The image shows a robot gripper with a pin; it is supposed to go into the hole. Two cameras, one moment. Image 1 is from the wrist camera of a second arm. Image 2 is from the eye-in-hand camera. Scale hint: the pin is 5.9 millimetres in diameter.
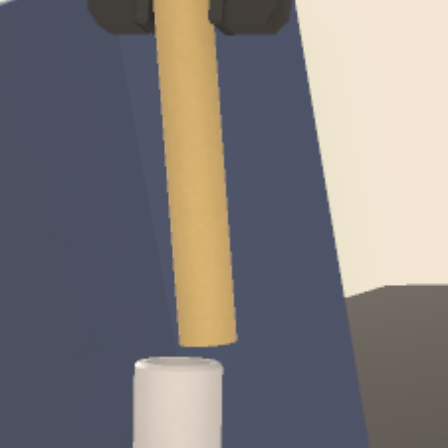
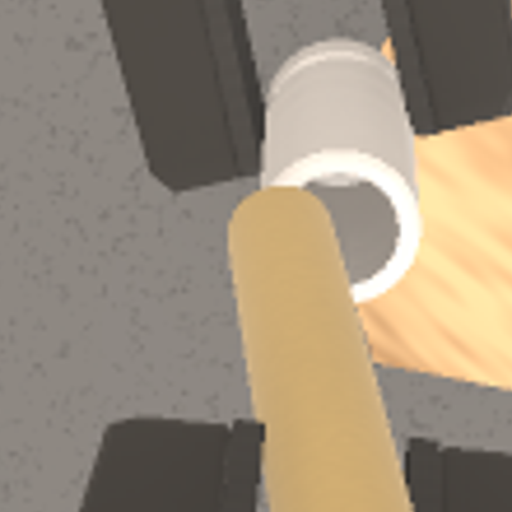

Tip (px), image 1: (208, 342)
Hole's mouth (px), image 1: (178, 361)
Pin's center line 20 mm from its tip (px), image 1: (193, 148)
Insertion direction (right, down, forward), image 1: [-0.02, 1.00, 0.06]
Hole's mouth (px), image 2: (339, 230)
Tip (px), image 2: (280, 236)
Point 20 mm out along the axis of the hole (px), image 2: (339, 367)
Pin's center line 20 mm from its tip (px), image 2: (306, 355)
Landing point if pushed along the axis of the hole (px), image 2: (281, 222)
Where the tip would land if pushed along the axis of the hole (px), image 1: (207, 363)
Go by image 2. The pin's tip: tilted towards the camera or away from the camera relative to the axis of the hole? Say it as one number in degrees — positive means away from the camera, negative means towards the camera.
3
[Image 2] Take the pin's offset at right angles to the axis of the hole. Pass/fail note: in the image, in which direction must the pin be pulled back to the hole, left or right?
Right
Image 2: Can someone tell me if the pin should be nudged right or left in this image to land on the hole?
It should be nudged right.
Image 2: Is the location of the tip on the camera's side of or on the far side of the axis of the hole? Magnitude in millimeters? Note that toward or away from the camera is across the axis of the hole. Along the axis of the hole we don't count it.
0.4 mm to the camera's side
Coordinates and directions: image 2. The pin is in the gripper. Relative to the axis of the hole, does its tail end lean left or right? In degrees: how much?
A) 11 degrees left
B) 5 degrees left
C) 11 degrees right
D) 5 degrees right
D
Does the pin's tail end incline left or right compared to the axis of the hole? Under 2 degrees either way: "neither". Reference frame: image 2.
Right
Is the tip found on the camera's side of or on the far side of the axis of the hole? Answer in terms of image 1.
Camera's side
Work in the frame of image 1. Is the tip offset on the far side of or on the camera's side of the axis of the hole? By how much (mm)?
1.3 mm to the camera's side
